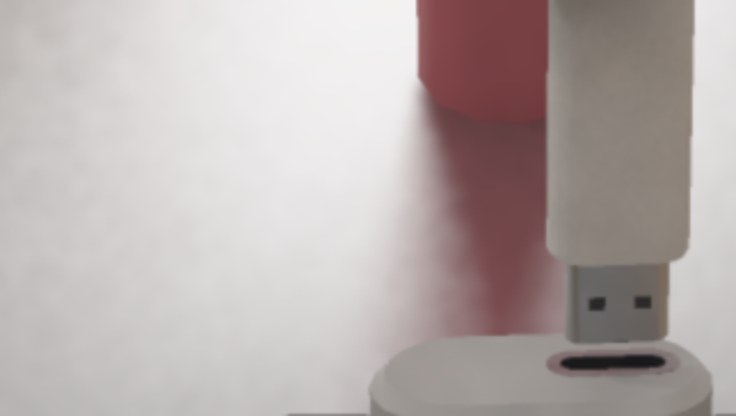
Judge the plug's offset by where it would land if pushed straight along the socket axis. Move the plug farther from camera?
Yes
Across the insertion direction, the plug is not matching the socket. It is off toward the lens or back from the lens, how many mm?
Toward the lens, 1 mm.
